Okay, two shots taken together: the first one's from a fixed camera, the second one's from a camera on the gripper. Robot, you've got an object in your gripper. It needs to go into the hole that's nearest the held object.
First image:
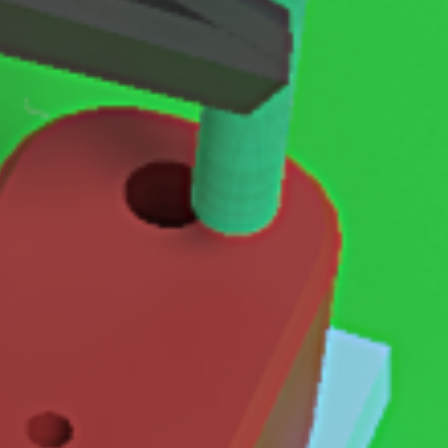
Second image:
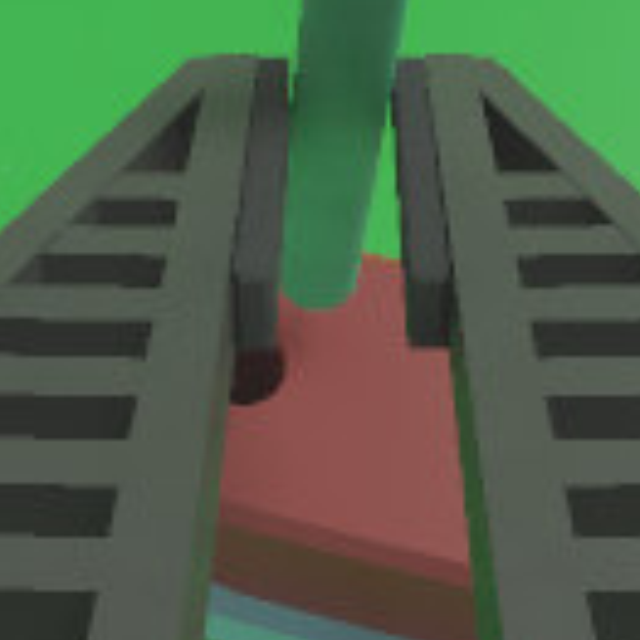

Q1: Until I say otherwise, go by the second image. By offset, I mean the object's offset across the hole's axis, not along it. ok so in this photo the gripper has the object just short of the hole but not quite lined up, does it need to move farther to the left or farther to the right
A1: farther to the left

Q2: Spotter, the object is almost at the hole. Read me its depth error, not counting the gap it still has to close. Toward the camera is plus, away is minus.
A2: -4.0 mm

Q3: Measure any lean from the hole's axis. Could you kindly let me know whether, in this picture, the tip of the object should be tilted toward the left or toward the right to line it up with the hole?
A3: The tip should be tilted toward the right.
